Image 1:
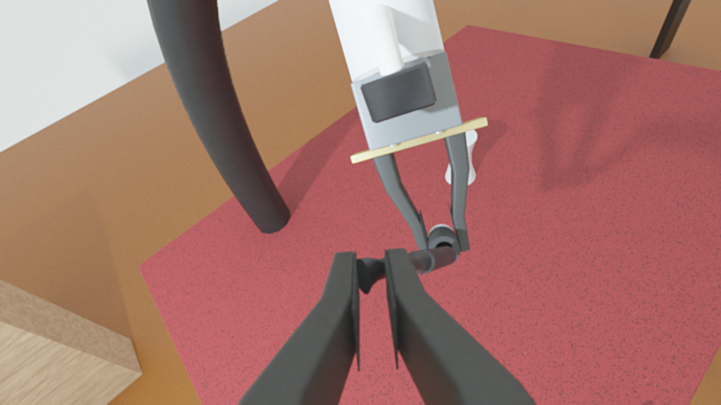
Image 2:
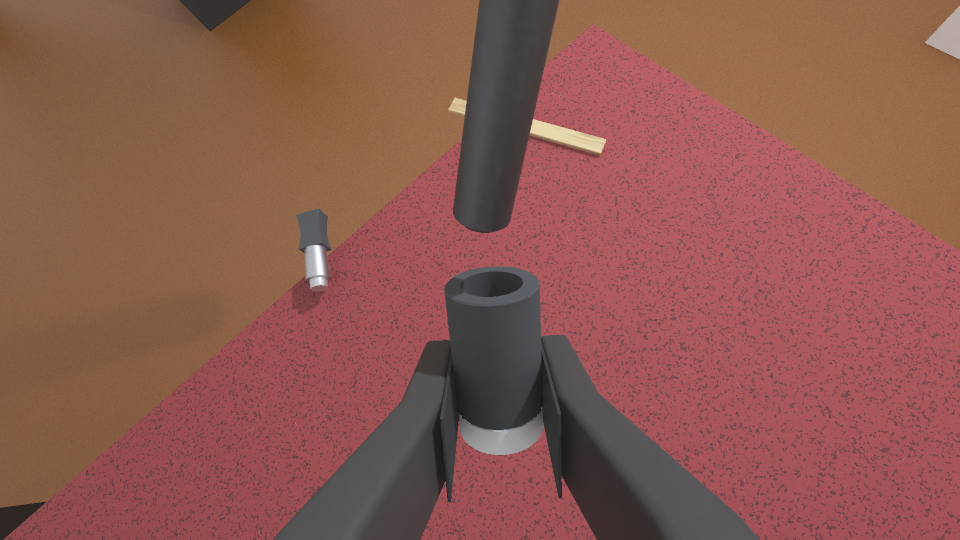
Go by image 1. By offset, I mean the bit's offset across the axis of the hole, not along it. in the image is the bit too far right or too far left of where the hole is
too far right
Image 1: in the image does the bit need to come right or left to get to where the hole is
left
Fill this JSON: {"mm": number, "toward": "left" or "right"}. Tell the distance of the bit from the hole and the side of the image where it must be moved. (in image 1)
{"mm": 1, "toward": "left"}
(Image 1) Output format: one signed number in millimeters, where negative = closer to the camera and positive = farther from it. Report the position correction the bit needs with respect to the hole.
1
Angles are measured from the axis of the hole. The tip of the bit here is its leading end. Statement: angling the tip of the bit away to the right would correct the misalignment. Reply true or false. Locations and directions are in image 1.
false
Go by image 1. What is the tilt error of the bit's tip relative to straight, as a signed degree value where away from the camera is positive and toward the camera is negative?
+17°
